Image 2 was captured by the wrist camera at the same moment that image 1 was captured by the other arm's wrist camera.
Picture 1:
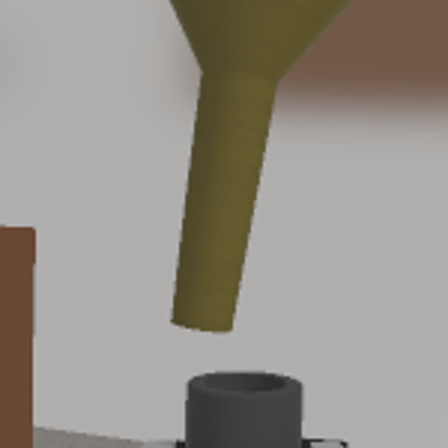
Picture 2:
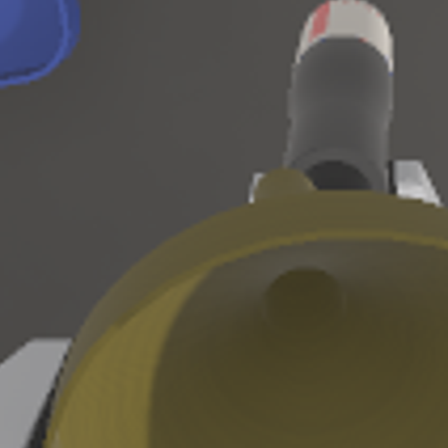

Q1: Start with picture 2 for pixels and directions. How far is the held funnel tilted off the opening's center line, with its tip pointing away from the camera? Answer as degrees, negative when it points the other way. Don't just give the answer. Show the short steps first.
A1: Tip at (284, 197)
50 mm back along its center line: (310, 337)
If it were straight, that would be at (257, 341)
The difference has a component of 9.1 px towards the camera
At about 7.12 px/mm, that's 9.1 / 7.12 = 1.3 mm
Its tail end leans asin(1.3 / 50) = 1° that way, so its tip points away from the camera
Final answer: 1

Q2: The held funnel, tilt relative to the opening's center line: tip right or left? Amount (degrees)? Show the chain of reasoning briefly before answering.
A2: Tip at (284, 197)
50 mm back along its center line: (310, 337)
If it were straight, that would be at (257, 341)
The difference has a component of 52.4 px right
At about 8.17 px/mm, that's 52.4 / 8.17 = 6.4 mm
Its tail end leans asin(6.4 / 50) = 7° that way, so its tip points left
Final answer: 7 deg left
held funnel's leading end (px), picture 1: (201, 325)
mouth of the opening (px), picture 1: (244, 382)
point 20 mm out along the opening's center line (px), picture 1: (247, 258)
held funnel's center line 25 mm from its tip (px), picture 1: (224, 174)
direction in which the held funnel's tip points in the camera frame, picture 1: [-0.15, 0.99, 0.01]
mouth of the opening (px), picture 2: (333, 198)
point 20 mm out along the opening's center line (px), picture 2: (329, 245)
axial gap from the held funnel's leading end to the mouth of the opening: 8.4 mm
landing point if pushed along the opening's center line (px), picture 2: (287, 179)
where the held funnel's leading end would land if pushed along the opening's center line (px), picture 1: (200, 376)

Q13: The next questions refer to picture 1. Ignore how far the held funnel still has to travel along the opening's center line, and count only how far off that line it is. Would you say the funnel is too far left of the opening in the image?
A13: Yes

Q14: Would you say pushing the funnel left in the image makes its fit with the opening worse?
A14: Yes

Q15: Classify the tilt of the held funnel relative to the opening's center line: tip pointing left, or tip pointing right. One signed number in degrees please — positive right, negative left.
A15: -8
